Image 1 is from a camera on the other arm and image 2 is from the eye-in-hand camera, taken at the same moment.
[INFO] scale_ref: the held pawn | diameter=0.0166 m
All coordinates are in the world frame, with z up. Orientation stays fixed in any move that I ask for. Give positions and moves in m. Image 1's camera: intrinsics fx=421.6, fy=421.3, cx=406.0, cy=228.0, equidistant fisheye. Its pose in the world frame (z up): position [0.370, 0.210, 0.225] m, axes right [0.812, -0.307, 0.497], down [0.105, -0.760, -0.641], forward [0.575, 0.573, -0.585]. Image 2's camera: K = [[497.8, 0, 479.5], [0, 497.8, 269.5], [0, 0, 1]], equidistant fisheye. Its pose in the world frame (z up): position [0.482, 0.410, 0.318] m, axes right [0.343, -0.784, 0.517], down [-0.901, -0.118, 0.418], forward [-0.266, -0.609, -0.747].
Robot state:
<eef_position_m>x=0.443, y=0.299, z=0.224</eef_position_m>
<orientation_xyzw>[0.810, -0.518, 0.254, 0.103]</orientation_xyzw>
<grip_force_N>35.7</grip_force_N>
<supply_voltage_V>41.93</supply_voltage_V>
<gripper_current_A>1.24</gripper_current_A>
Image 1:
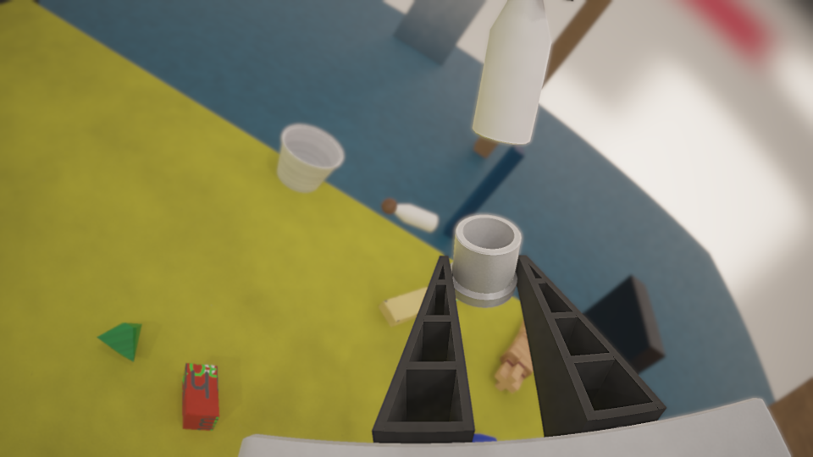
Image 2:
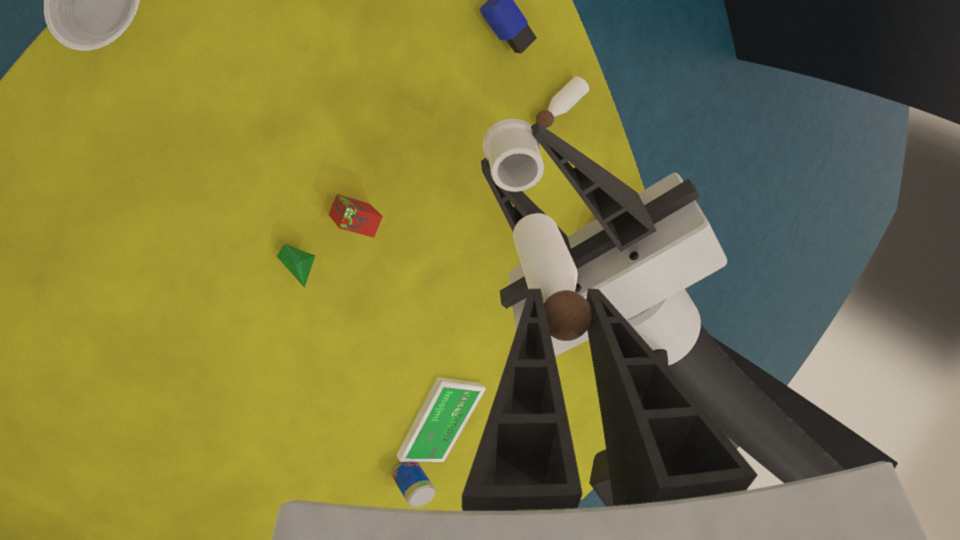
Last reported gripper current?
1.24 A

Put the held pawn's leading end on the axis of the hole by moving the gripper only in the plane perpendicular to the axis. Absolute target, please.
x=0.445, y=0.302, z=0.224

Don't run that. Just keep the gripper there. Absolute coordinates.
x=0.443, y=0.299, z=0.224
